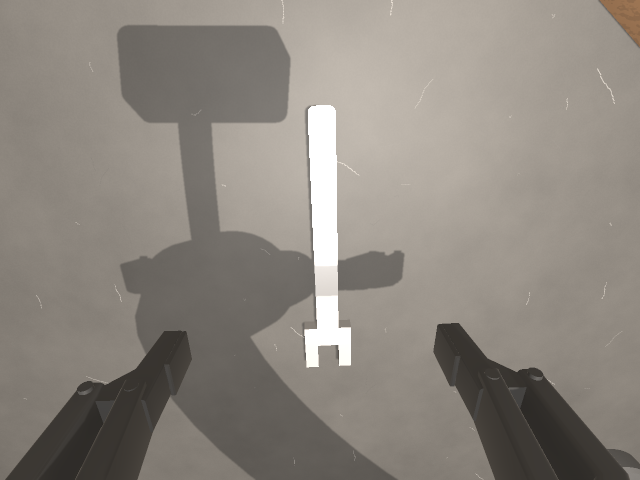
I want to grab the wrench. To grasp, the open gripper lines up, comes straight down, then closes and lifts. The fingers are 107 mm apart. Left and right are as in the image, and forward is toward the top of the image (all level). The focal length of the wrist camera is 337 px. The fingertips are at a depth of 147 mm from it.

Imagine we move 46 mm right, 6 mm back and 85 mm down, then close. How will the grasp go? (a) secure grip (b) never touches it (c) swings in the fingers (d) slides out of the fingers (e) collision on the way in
a

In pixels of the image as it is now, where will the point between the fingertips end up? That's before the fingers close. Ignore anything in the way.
[379, 263]

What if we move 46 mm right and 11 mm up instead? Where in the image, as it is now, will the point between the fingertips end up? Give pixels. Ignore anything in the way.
[426, 357]

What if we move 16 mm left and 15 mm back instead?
[278, 369]
